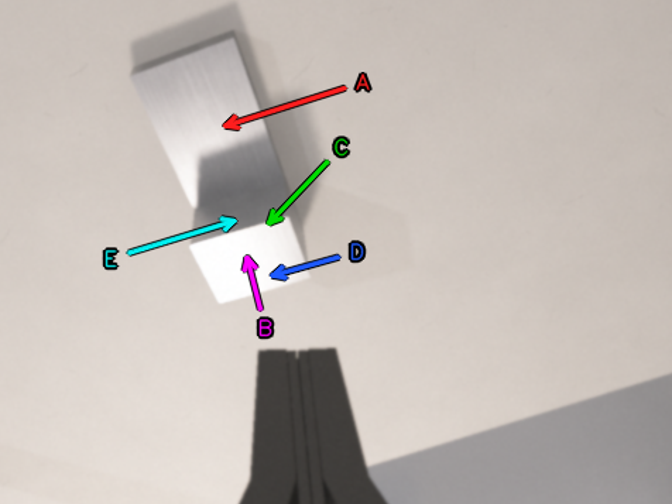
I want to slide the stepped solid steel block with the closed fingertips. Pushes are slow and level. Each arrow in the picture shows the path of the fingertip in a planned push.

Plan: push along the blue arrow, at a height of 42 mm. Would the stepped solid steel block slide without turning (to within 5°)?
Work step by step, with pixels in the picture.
The push goes from (338, 257) to (273, 275).
In the picture, it goes mostly left.
The center of mass is at (239, 202). Projected to the push's height, it's at (239, 228).
The push's line passes below the center of mass.
Pushing left, below the center of mass, turns it clockwise.
Answer: No.
